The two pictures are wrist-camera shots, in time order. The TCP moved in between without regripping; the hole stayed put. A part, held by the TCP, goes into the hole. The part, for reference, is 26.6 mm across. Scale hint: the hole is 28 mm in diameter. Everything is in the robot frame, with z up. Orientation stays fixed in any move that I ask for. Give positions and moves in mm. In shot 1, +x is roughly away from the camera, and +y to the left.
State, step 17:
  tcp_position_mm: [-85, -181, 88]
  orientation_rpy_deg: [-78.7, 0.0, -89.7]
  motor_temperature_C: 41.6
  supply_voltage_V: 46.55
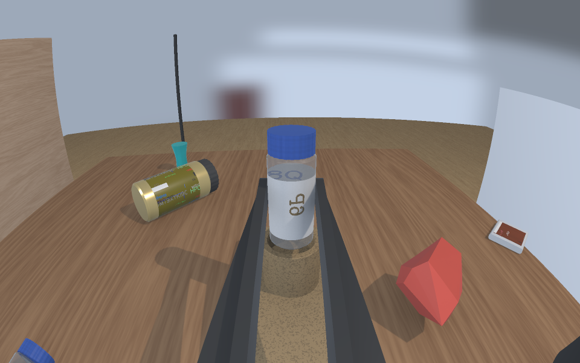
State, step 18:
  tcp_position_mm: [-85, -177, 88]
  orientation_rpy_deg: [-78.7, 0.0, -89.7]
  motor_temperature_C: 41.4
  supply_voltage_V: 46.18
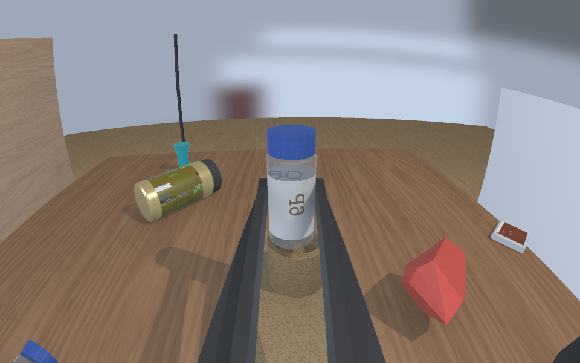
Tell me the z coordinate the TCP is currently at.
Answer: 88

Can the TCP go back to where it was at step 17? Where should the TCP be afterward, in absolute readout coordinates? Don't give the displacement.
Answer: [-85, -181, 88]
